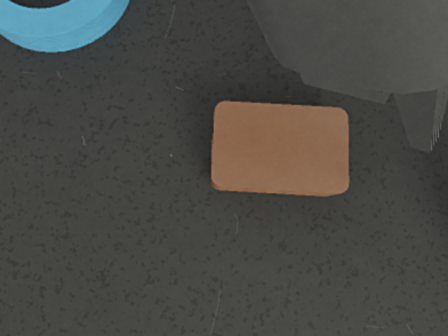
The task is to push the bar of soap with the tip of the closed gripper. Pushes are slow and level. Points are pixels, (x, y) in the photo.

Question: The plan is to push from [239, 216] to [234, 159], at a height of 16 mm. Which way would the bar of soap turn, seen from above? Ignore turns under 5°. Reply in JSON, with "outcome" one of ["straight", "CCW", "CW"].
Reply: {"outcome": "CW"}
